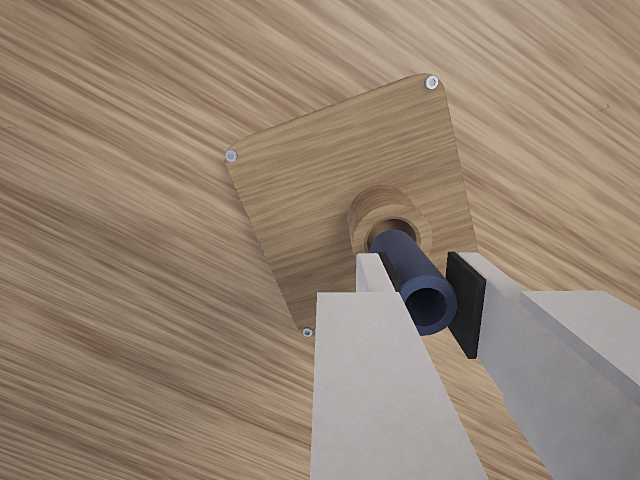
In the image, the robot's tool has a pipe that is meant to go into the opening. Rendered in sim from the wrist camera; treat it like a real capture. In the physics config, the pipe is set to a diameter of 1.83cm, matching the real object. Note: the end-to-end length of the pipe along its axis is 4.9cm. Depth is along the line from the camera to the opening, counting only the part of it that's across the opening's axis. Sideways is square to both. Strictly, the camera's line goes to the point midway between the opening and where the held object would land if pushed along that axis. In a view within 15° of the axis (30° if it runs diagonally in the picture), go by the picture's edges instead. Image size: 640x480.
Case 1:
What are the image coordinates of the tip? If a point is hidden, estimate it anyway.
(392, 251)
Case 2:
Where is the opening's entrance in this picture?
(392, 243)
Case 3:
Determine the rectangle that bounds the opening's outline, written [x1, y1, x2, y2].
[367, 219, 417, 265]
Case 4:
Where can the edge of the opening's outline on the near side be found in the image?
(383, 222)
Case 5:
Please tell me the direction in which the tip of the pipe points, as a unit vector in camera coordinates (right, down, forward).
[0.01, -0.28, 0.96]
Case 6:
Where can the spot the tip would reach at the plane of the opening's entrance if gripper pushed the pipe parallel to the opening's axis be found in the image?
(388, 243)
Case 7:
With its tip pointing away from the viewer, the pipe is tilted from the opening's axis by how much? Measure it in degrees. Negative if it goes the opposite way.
5
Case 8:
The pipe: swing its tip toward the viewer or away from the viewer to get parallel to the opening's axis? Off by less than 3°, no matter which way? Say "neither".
toward
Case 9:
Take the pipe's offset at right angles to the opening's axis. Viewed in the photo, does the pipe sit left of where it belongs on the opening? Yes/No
Yes
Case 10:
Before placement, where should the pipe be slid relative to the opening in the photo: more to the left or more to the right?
It should be slid more to the right.
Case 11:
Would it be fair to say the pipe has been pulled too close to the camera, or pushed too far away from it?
pulled
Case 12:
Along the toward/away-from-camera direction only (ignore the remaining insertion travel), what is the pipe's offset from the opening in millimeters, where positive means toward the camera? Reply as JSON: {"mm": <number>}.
{"mm": 1}
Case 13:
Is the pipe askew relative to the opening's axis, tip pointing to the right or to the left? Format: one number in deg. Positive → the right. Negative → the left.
-3
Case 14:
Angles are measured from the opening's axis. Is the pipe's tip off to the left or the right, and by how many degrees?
The left, 3°
